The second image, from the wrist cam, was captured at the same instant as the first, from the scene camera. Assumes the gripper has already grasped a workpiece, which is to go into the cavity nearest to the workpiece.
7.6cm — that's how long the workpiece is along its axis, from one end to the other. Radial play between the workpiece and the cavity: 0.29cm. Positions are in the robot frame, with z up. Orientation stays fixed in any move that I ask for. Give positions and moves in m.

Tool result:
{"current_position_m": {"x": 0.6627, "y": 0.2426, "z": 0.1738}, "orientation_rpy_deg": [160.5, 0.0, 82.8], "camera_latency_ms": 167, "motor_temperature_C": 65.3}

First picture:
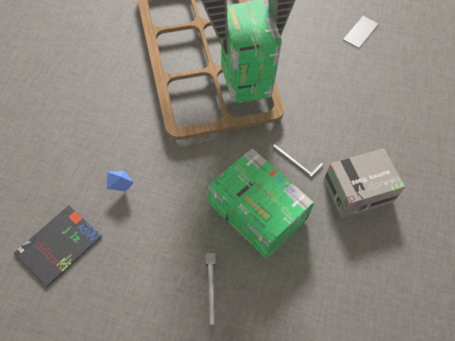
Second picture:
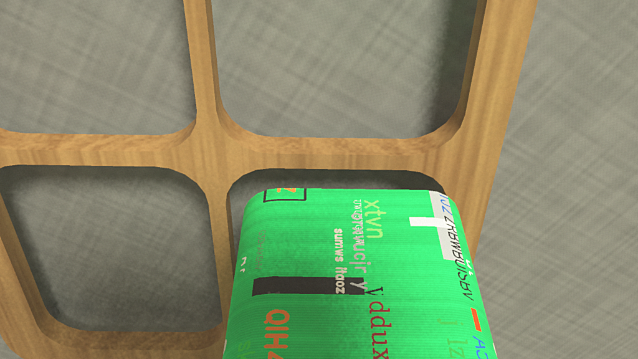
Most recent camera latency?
167 ms

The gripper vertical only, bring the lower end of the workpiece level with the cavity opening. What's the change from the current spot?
{"x": 0.0000, "y": 0.0000, "z": -0.0109}
